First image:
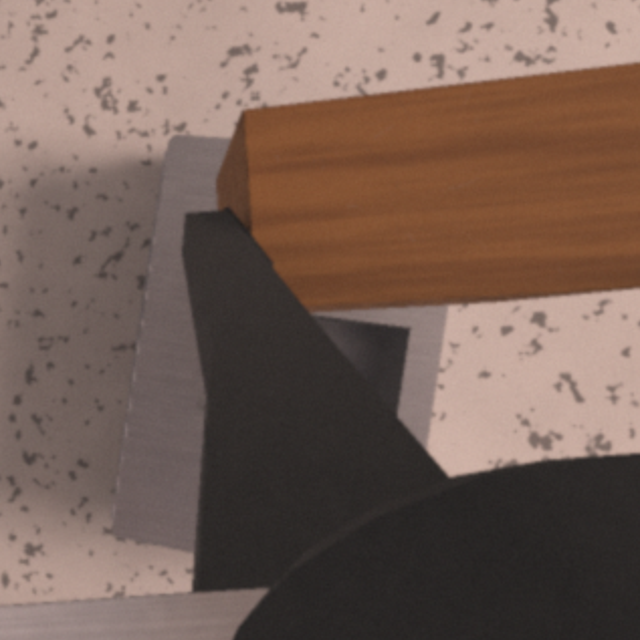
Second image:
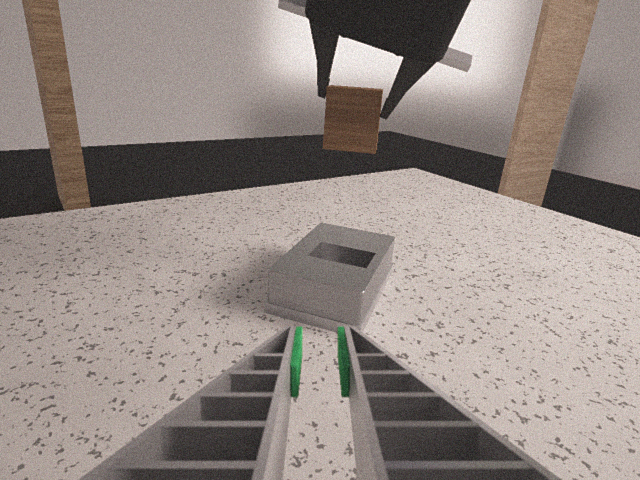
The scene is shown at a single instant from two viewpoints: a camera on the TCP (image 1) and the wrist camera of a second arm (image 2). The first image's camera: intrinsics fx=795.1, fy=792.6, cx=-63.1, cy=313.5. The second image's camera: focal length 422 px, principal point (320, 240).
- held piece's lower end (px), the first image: (348, 238)
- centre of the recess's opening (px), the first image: (299, 373)
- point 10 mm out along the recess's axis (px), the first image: (306, 375)
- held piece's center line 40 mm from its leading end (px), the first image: (428, 198)
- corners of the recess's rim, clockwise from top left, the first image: (212, 301), (410, 327), (392, 449), (195, 416)
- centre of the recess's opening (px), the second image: (342, 254)
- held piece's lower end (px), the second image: (350, 148)
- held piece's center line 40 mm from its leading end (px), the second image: (355, 94)
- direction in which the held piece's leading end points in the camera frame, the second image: [-0.06, 0.92, 0.39]
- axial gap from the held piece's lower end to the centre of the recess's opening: 79 mm
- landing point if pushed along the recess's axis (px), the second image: (341, 241)
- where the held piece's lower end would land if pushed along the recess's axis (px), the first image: (278, 274)

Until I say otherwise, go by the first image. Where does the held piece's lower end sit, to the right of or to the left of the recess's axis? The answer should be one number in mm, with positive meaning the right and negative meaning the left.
-5

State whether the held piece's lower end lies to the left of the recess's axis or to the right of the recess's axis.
left

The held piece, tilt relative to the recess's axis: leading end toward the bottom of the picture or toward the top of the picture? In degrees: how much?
0°

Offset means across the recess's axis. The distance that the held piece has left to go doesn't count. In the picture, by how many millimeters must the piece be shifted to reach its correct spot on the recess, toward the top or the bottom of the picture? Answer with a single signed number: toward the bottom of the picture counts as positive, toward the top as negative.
+26 mm

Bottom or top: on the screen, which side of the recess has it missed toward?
top

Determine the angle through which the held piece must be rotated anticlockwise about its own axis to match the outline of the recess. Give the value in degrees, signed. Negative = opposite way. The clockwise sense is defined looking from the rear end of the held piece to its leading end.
-11

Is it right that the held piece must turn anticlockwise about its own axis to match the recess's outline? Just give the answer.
no

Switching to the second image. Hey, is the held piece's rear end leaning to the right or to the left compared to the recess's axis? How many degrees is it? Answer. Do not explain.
0°

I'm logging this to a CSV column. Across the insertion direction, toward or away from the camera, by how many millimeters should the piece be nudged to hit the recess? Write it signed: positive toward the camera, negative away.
26

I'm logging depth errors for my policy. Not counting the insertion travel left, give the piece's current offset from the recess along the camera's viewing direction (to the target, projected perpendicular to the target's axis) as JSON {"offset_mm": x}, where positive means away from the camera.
{"offset_mm": 26}
